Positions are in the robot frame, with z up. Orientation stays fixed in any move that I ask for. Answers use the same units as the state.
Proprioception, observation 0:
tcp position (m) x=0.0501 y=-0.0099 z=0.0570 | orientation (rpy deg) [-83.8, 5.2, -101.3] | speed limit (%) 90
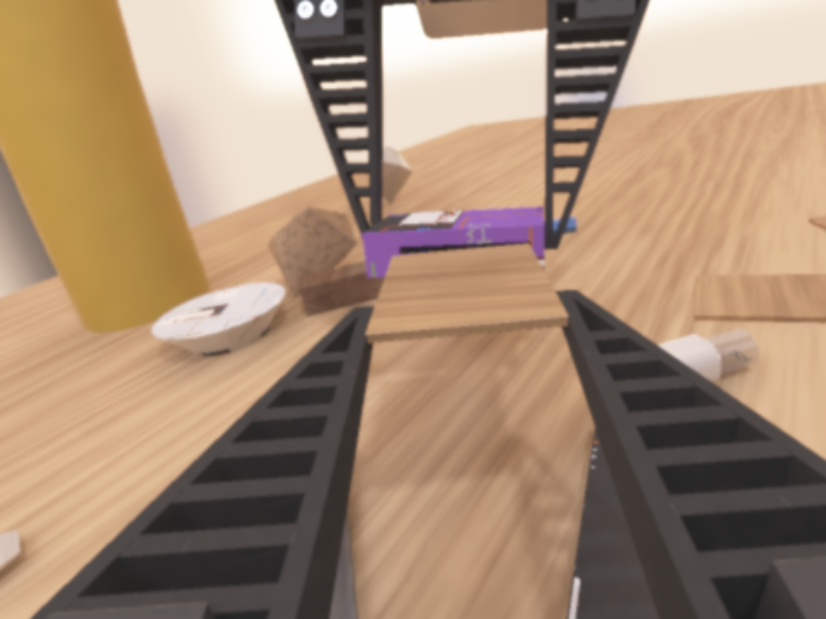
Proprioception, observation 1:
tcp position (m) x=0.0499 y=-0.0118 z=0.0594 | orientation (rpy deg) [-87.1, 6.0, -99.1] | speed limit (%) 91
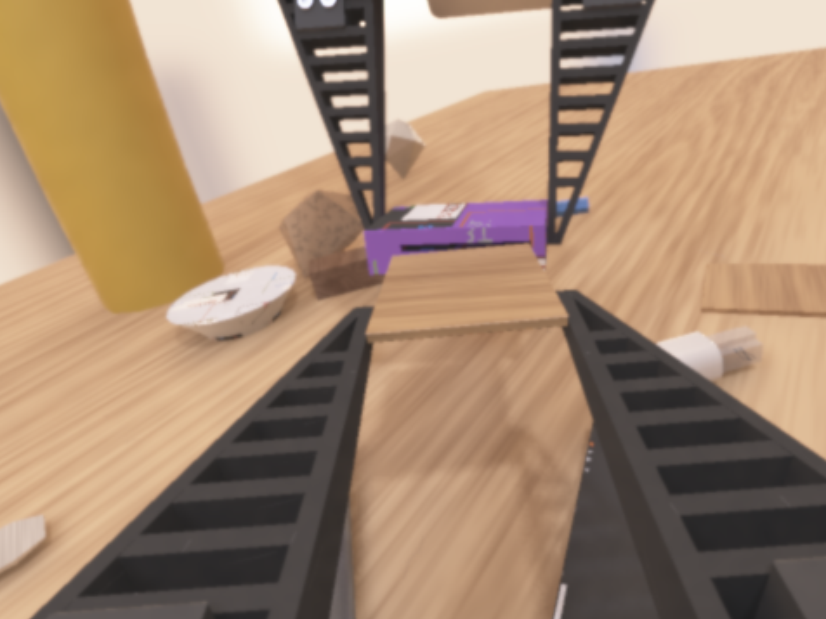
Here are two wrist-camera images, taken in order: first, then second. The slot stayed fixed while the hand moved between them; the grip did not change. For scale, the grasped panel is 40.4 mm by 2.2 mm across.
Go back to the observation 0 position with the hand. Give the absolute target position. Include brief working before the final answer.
Now at x=0.0499 y=-0.0118 z=0.0594
Move by x=0.0002 y=0.0019 z=-0.0024
x: 0.0499 + 0.0002 = 0.0501
y: -0.0118 + 0.0019 = -0.0099
z: 0.0594 - 0.0024 = 0.0570
=> x=0.0501 y=-0.0099 z=0.0570
